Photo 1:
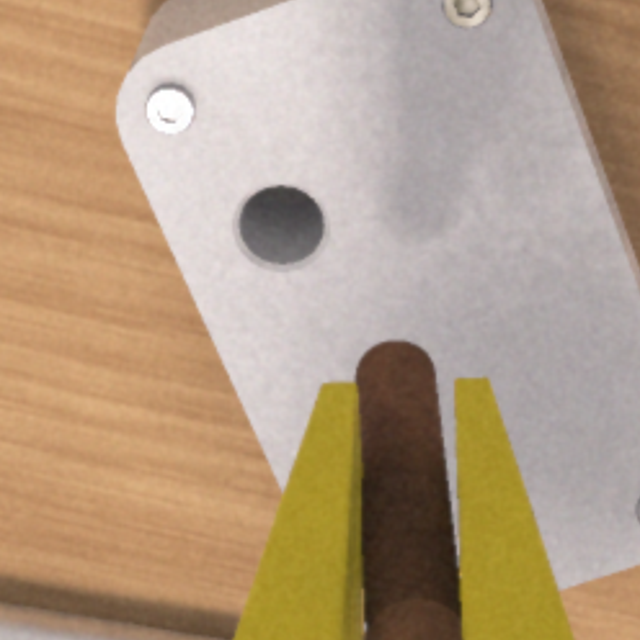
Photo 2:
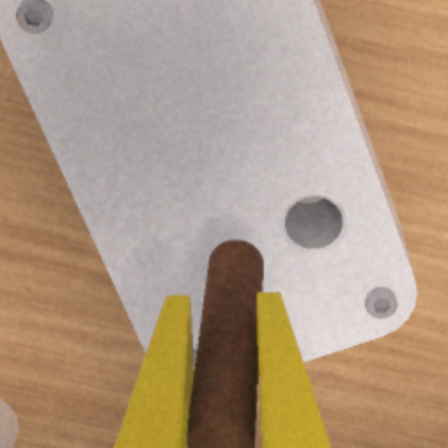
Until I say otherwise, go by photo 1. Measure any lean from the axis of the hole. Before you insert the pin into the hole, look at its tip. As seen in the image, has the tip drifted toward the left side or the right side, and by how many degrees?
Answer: The left side, 3 degrees
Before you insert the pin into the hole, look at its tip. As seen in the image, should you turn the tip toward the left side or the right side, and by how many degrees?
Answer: The right side, 3 degrees
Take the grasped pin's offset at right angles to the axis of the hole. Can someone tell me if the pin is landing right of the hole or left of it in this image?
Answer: It's landing right of it.
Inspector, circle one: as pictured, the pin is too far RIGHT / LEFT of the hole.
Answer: Right
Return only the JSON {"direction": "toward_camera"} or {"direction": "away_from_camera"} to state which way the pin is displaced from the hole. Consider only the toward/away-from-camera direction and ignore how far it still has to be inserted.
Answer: {"direction": "away_from_camera"}
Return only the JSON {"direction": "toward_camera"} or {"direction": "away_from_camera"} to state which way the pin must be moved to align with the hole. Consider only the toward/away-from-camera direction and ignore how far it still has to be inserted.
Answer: {"direction": "toward_camera"}
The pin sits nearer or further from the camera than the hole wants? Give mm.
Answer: Further, 3.8 mm.
